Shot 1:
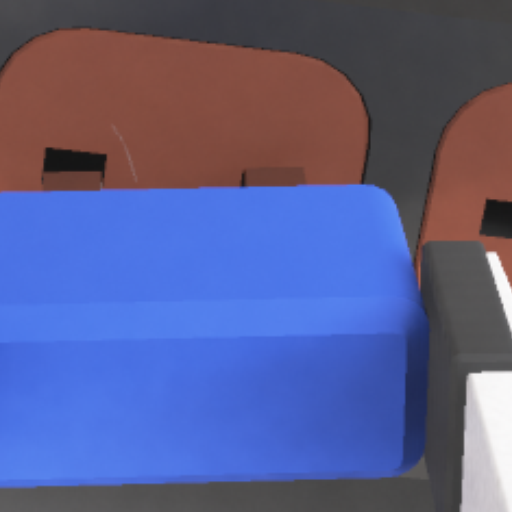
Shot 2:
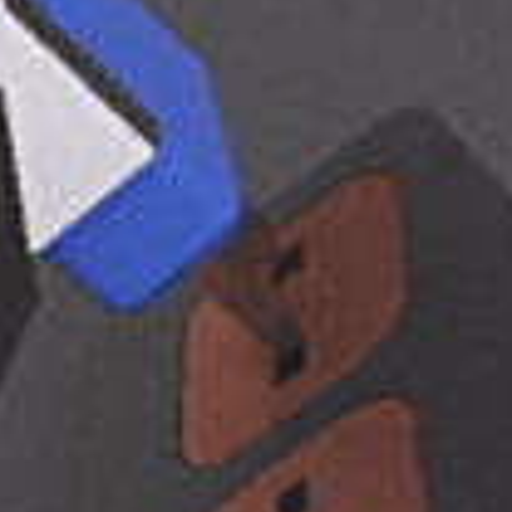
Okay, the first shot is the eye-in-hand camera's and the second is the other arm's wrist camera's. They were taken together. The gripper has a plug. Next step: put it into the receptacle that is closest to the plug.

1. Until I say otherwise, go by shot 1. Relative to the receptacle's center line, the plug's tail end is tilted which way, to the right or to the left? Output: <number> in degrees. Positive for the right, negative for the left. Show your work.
Tip at (173, 183)
30 mm back along its center line: (181, 320)
If it were straight, that would be at (174, 315)
The difference has a component of 7.5 px to the right
At about 10.44 px/mm, that's 7.5 / 10.44 = 0.7 mm
Its tail end leans asin(0.7 / 30) = 1° that way, so its tip points to the left
=> 1

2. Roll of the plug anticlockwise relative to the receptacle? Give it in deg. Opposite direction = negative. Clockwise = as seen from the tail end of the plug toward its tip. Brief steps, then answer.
Across its tip, its midline runs from (44, 186) to (302, 181)
Matched to the receptacle, that would run from (45, 170) to (301, 197)
So it's rolled about 8° anticlockwise
=> 8

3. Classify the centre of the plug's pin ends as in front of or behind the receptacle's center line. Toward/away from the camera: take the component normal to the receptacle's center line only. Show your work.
Shot 1: tip at (173, 183), receptacle at (172, 180)
Shot 2: tip at (278, 291), receptacle at (288, 311)
Let g be the gap along the axis, d the offset away from shot 1's camera, and s the offset to the right in shot 1
s ≈ 0.1 mm
In shot 1 it looks 0.3 mm out along the axis: 0.42 g + 0.91 d = 0.3
In shot 2 it looks 2.5 mm out along the axis: 0.91 g + 0.11 d - 0.4 s = 2.5
Solving: g = 2.9 mm, d = -1.0 mm
=> In front
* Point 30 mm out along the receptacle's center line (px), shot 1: (172, 310)
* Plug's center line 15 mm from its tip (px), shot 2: (191, 212)
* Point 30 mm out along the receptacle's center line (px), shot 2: (114, 146)
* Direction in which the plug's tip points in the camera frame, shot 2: [0.57, 0.64, 0.51]
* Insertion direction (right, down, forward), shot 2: [0.56, 0.66, 0.49]
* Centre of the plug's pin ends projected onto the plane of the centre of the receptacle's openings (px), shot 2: (295, 307)
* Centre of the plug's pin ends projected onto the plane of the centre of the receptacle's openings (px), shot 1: (173, 172)

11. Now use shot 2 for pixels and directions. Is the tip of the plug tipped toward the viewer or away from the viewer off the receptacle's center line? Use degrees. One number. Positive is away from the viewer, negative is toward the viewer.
1
